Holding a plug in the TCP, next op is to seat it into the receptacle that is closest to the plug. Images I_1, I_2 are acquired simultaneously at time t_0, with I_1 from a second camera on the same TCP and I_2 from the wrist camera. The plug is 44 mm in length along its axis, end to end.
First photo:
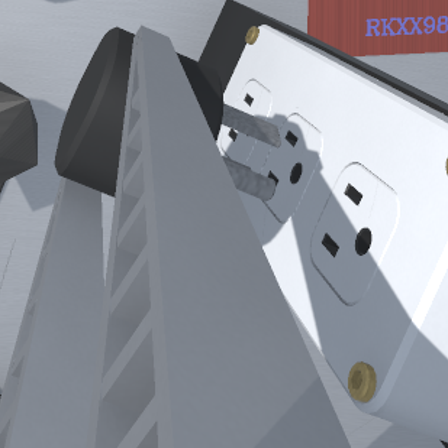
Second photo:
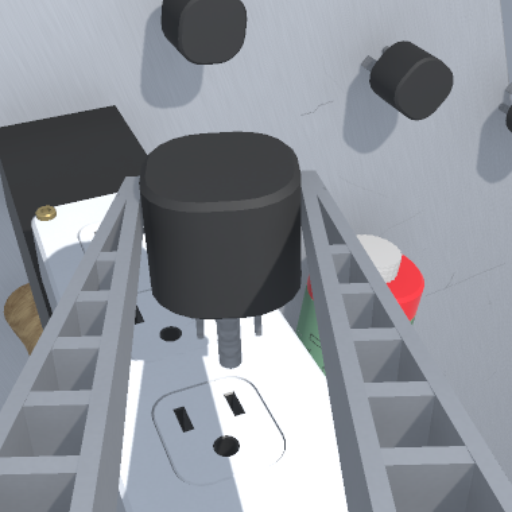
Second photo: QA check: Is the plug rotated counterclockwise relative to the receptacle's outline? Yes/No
No
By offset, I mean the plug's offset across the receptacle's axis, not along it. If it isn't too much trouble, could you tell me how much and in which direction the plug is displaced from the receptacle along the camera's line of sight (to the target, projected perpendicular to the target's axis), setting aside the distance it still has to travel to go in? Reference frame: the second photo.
3 mm away from the camera
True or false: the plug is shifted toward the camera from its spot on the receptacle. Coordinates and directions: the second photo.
False
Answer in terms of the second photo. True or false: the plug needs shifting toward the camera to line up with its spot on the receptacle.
True
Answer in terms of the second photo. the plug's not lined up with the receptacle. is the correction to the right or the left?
to the left
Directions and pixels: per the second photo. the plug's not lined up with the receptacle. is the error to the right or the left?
to the right
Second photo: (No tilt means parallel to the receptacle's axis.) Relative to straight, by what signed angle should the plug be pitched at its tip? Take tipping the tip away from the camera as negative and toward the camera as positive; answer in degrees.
-2°
